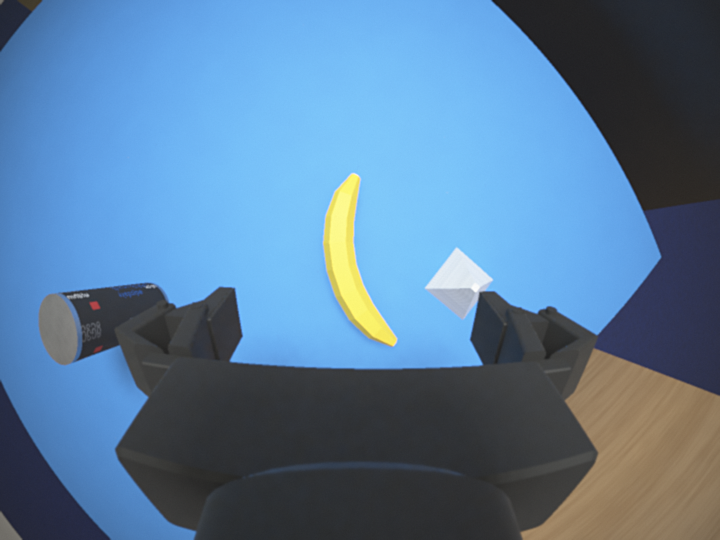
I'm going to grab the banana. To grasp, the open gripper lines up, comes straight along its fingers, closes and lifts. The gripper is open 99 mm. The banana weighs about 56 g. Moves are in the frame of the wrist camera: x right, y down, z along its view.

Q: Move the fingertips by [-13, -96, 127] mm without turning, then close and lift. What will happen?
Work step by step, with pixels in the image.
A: Open fingertips: [282, 175] and [402, 177]
Their height above the table: 35 mm
Way in: clear.
Between the pads: nothing. They close 15 mm short of it.
Answer: The fingers miss it, and close on air.
